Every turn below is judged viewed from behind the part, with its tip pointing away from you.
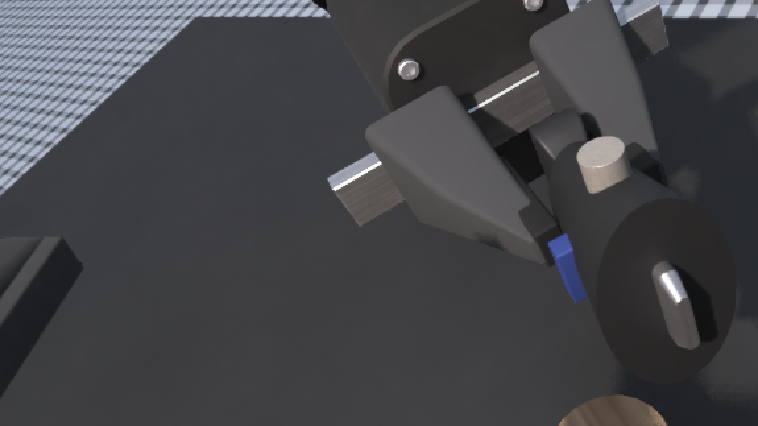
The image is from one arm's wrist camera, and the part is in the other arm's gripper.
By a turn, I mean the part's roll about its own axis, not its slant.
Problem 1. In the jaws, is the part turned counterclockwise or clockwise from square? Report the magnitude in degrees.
3° counterclockwise

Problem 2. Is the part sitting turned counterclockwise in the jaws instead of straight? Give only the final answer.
yes
